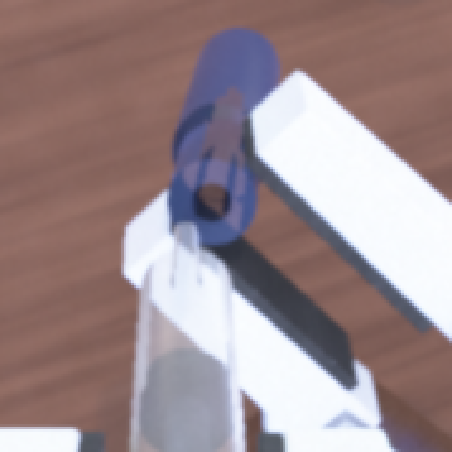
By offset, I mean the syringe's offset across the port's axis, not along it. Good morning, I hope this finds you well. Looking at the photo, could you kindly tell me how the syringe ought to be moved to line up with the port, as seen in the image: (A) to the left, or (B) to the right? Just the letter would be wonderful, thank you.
B

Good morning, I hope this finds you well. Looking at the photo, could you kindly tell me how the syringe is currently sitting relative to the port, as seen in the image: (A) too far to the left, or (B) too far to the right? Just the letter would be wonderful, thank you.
A

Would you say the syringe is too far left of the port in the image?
Yes

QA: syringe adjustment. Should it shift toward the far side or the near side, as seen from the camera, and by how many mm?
Near side, 4.4 mm

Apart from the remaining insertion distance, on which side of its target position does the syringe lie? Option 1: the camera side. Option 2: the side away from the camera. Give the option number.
2

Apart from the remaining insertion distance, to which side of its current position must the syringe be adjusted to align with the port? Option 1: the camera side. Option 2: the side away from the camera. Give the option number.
1

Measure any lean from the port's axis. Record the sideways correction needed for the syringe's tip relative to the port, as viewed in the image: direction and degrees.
Right, 5°

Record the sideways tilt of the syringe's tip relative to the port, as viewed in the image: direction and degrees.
Left, 5°

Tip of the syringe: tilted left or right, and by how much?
Left by 5°
